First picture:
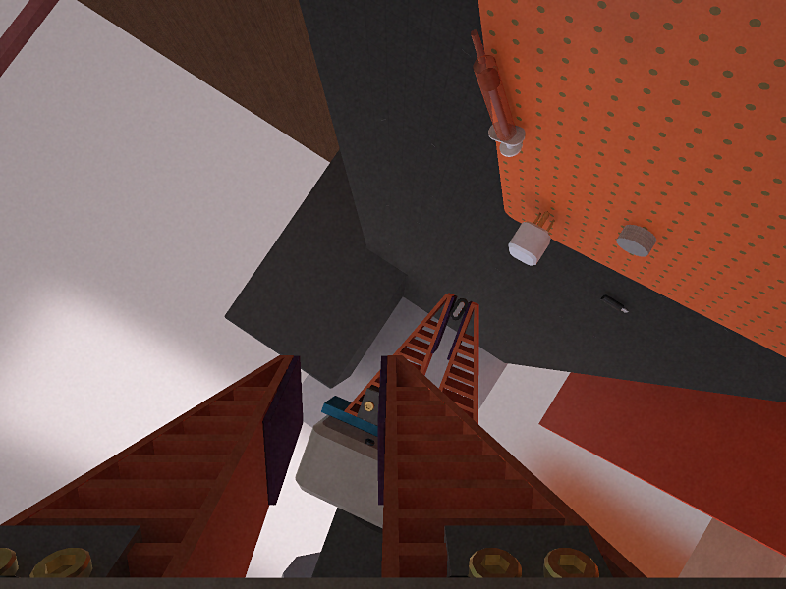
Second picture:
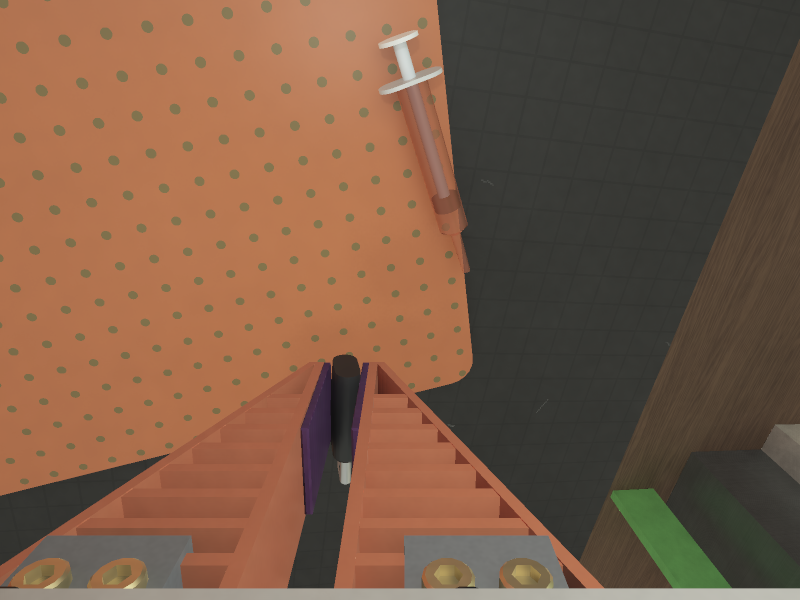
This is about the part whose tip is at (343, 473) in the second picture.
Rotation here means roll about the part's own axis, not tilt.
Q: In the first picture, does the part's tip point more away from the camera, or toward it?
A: Toward
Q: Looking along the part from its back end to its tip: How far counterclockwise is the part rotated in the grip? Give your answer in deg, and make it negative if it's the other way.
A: 11.8
